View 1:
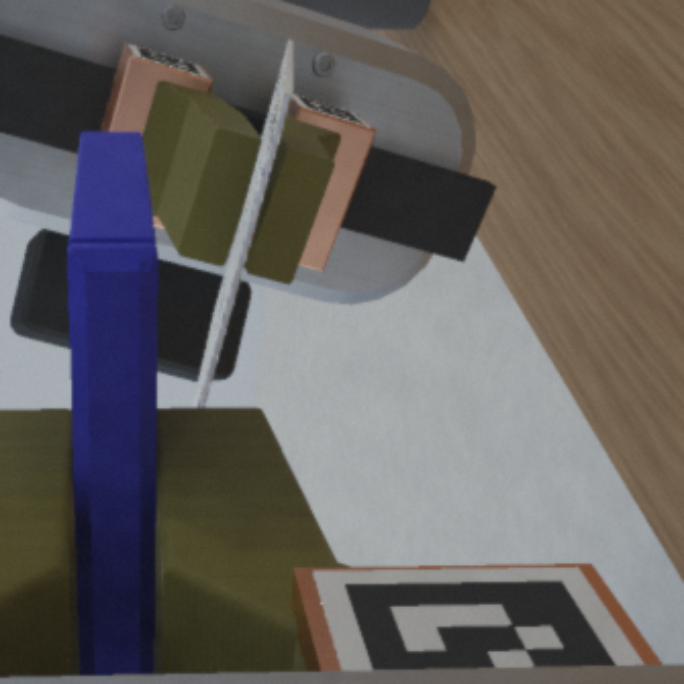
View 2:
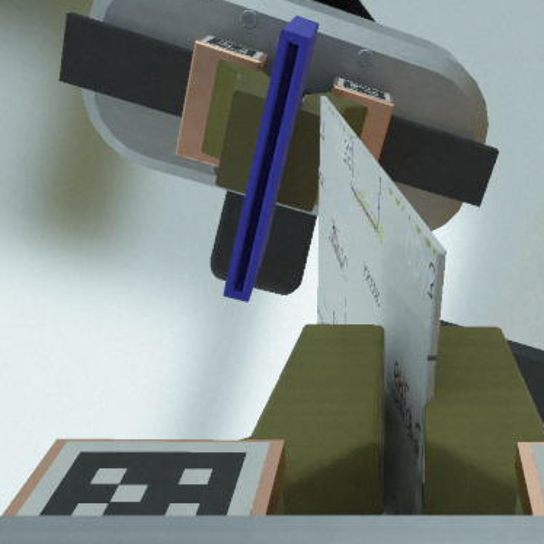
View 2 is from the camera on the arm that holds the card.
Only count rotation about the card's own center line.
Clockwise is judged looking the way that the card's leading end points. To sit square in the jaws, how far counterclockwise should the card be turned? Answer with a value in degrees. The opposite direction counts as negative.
3
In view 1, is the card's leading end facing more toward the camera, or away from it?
toward
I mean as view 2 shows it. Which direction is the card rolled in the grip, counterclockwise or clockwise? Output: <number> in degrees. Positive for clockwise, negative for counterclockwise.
3
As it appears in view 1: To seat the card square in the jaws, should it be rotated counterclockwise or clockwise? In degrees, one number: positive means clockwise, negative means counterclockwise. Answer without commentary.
3
